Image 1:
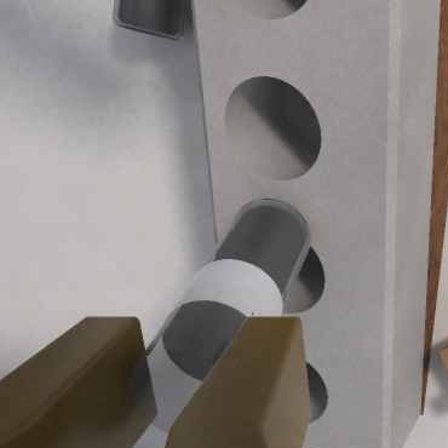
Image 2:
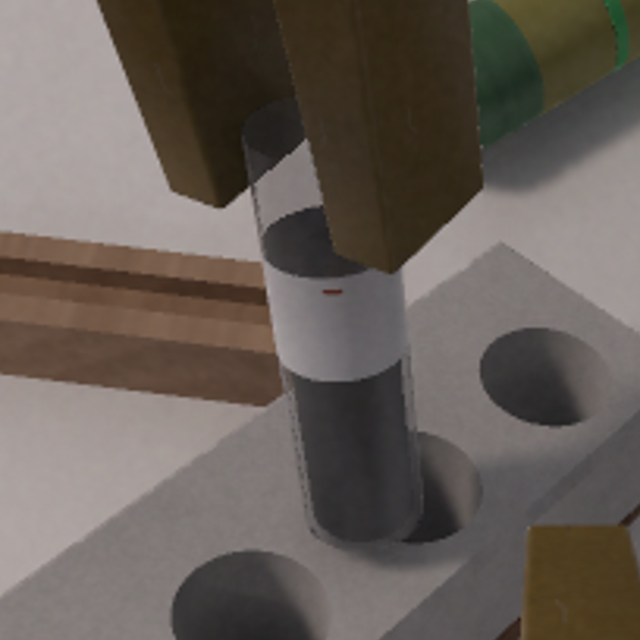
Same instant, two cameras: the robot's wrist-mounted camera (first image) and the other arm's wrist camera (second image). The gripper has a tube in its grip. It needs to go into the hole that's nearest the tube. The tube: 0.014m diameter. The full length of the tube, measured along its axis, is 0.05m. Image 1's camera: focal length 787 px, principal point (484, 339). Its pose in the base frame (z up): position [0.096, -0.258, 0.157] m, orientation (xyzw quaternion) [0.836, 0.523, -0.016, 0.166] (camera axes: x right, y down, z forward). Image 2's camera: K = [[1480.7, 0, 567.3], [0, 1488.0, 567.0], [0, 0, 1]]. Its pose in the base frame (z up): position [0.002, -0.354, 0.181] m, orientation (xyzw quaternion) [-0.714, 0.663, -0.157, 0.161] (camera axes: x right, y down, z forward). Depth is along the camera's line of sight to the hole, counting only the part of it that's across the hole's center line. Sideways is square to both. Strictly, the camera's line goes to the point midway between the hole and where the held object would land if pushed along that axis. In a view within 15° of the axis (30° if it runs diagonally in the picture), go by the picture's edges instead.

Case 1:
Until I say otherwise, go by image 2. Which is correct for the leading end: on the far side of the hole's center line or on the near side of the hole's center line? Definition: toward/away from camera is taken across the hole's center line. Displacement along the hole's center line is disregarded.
Near side
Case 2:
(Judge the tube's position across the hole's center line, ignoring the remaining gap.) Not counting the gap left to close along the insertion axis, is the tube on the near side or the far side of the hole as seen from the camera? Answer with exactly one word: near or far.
near
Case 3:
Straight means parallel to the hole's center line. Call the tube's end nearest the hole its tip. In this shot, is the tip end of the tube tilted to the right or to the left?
It's tilted to the right.
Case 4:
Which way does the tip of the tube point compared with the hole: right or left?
Right
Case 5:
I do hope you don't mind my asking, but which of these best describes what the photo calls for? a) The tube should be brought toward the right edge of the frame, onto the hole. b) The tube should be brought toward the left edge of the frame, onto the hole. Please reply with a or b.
a
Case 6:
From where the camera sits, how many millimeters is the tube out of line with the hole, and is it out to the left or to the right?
5.0 mm, to the left
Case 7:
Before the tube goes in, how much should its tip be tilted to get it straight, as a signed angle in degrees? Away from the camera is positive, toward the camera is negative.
+9.8°
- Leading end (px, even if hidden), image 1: (273, 232)
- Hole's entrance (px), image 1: (280, 271)
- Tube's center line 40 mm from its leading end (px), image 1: (207, 354)
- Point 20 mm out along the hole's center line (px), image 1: (226, 319)
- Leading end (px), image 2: (365, 516)
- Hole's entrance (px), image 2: (410, 485)
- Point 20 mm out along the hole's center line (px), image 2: (424, 371)
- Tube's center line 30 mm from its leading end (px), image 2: (337, 301)
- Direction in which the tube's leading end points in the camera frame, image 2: [0.00, 0.72, 0.69]
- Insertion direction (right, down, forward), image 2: [-0.16, 0.59, 0.79]
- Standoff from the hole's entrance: 1.6 mm
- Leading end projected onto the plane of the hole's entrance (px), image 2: (364, 524)
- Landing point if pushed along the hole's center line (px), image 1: (277, 229)
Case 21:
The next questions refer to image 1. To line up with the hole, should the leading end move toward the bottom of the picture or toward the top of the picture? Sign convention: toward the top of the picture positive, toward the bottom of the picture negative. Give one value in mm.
-6.1
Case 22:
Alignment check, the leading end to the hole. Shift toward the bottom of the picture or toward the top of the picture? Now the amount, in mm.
Down, 6.1 mm
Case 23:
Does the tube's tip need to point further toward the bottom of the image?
Yes
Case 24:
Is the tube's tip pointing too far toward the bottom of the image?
No
